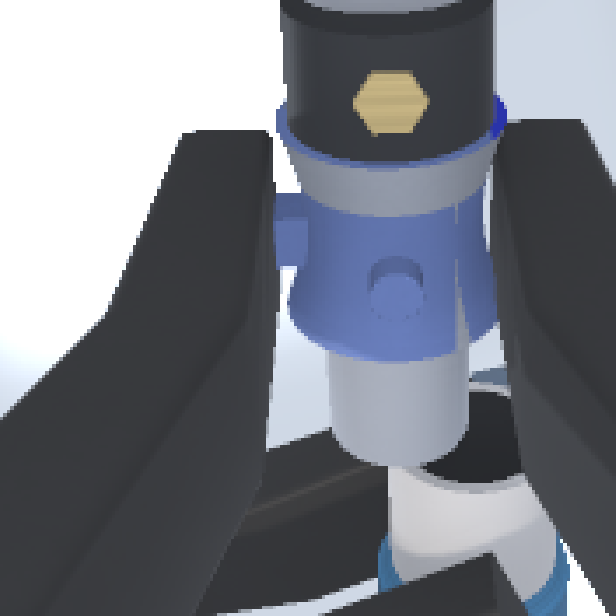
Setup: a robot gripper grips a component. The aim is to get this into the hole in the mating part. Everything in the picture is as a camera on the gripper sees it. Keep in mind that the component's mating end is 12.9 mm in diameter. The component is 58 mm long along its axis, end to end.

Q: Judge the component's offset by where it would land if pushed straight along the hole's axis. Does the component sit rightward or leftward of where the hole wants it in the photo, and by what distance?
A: Leftward, 7.0 mm

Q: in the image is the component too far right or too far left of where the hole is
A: too far left

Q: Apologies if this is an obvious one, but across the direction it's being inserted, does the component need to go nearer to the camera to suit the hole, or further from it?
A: further
